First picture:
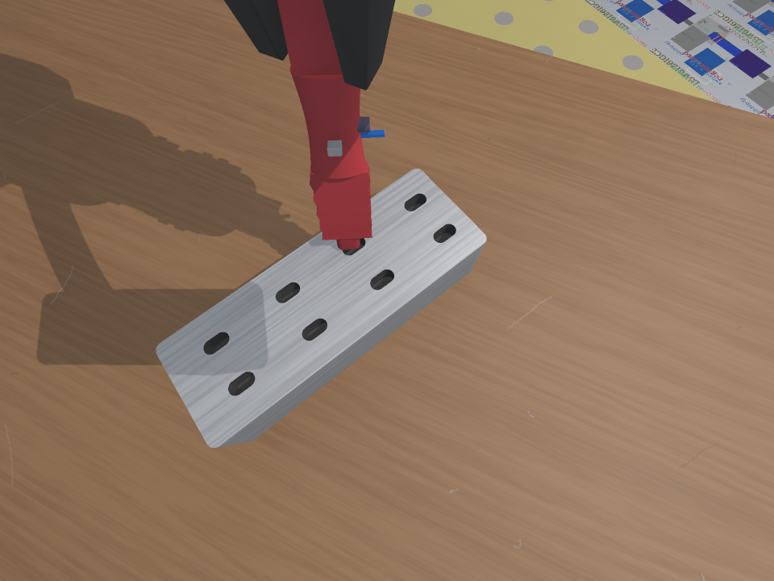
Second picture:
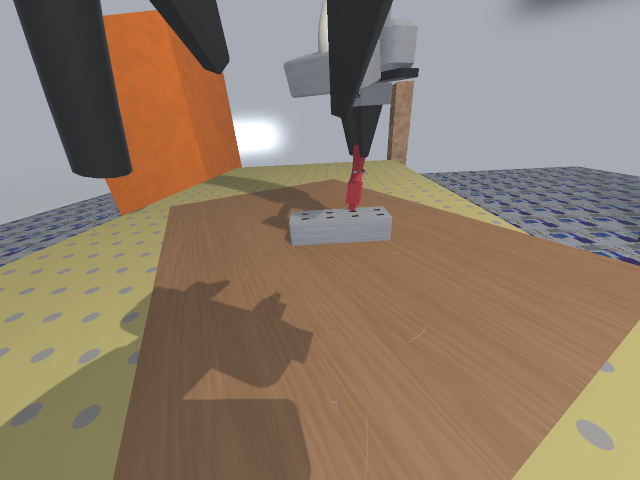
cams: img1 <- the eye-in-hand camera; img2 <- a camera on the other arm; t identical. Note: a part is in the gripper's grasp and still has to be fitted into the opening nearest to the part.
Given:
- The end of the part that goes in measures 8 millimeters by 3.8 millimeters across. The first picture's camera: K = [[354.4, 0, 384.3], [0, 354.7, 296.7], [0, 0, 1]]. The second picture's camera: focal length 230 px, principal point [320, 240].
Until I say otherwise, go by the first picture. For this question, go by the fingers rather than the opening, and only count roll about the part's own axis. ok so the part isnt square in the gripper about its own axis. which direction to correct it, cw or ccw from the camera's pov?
cw
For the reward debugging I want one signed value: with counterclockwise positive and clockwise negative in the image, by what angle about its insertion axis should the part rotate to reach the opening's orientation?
34°
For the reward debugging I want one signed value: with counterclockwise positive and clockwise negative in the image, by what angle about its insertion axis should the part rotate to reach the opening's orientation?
34°
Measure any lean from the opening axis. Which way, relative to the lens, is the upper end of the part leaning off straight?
Away from the lens
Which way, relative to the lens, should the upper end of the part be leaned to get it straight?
Toward the lens
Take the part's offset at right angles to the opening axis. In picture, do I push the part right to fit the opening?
Yes
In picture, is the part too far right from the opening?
No
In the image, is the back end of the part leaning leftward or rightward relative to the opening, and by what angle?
Rightward, 5°
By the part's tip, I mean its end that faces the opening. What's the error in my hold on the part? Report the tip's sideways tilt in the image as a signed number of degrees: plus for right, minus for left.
-5°
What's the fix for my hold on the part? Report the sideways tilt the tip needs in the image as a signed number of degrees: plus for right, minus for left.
5°
